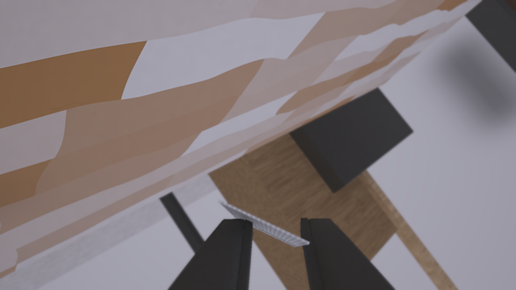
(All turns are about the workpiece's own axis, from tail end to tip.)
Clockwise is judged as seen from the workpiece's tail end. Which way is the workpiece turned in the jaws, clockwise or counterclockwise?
Clockwise
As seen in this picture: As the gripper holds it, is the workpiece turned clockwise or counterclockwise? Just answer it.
Clockwise
